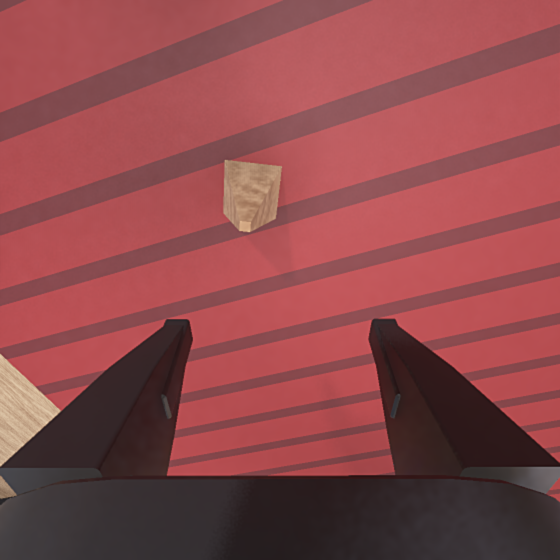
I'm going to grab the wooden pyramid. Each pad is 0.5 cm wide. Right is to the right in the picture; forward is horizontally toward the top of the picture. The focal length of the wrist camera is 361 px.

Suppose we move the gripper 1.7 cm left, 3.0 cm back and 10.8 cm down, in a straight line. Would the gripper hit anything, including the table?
No

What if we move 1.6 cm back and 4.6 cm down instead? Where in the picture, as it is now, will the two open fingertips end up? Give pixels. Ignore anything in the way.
(220, 280) and (340, 280)

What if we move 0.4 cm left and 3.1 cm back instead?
(191, 400) and (342, 400)

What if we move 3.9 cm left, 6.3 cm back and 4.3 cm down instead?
(146, 366) and (250, 366)
